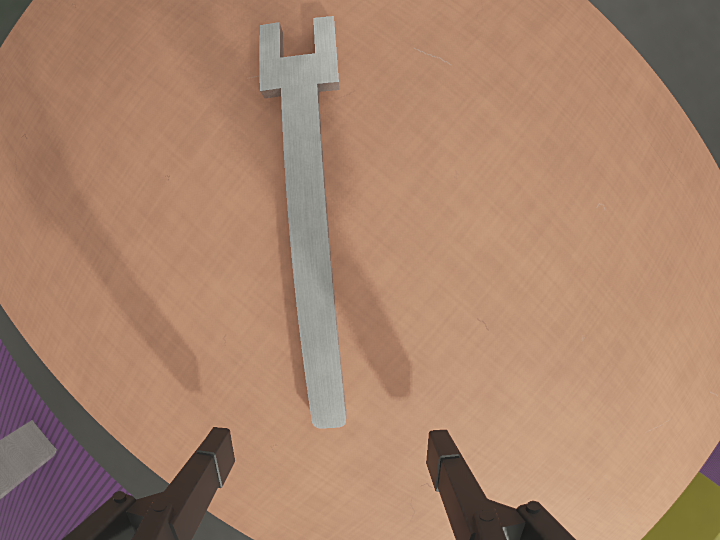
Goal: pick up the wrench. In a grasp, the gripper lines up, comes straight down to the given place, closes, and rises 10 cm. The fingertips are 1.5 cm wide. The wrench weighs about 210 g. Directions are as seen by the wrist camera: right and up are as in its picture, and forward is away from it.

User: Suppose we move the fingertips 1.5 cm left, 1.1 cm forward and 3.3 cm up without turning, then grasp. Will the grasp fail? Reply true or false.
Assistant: false
